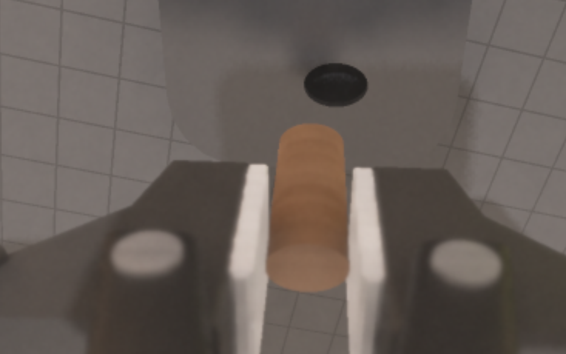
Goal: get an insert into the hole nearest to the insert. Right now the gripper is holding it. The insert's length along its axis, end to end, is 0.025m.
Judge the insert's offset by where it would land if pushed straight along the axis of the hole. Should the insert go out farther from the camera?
No

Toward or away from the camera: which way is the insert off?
Away from the camera

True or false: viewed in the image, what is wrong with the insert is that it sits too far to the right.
False

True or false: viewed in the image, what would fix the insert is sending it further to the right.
True
